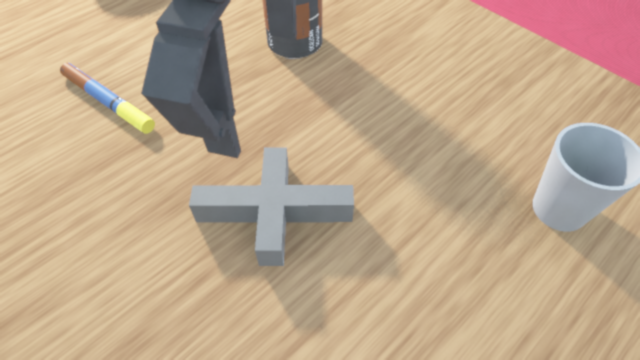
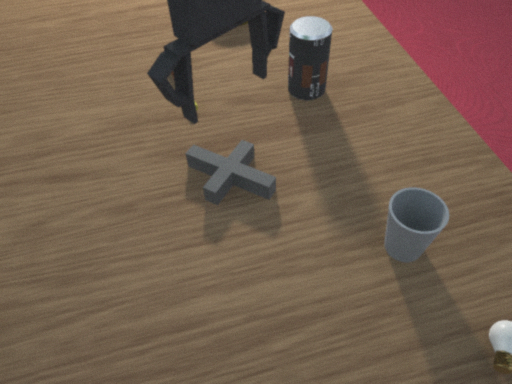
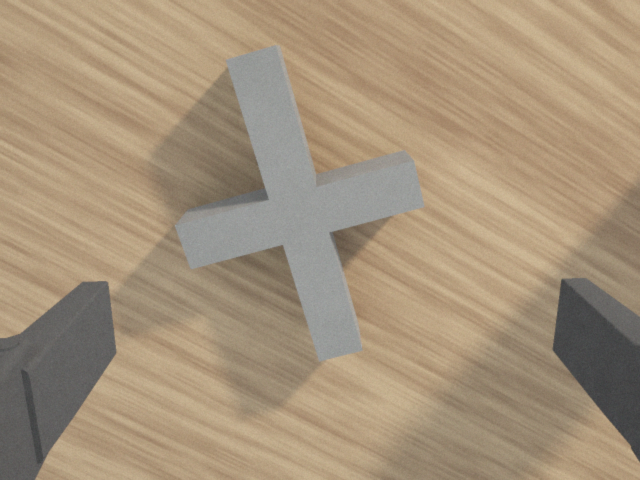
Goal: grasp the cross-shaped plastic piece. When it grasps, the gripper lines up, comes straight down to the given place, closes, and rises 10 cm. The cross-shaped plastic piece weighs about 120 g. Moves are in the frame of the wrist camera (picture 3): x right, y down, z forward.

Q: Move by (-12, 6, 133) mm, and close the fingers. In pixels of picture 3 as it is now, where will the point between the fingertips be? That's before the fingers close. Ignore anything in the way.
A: (303, 292)

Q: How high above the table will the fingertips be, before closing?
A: 14 mm

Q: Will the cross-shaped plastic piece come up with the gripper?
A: Yes.

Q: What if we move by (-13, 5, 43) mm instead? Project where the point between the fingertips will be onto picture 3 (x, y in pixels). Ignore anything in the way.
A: (291, 315)

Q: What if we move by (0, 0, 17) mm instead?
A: (333, 309)

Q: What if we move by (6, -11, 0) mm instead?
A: (357, 270)

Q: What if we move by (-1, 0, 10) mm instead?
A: (329, 312)

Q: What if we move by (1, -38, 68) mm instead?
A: (333, 186)

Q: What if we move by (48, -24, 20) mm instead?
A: (504, 223)

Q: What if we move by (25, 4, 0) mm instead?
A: (434, 334)
